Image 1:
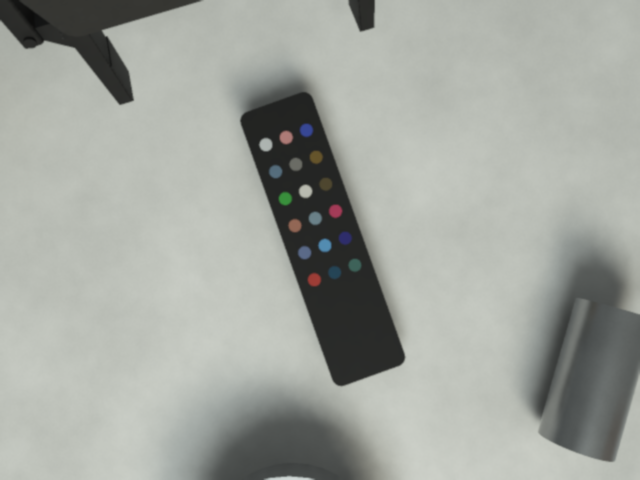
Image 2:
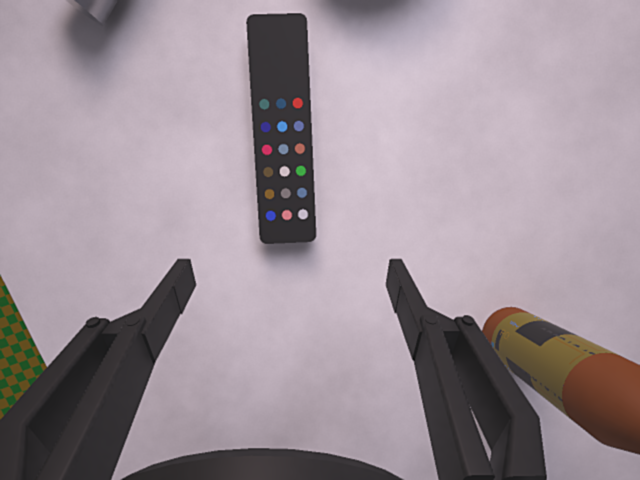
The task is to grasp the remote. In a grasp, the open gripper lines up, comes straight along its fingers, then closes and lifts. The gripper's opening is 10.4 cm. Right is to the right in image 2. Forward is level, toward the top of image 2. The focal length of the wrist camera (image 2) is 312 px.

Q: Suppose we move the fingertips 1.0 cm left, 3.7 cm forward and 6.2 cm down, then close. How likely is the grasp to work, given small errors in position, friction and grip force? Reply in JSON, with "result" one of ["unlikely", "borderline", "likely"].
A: {"result": "unlikely"}

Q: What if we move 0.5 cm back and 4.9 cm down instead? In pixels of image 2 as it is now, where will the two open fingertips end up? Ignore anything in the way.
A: (220, 264) and (369, 264)

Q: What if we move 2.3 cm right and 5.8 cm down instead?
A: (256, 255) and (399, 255)

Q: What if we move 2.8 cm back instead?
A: (195, 323) and (386, 322)

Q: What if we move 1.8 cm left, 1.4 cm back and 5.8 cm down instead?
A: (198, 275) and (342, 274)
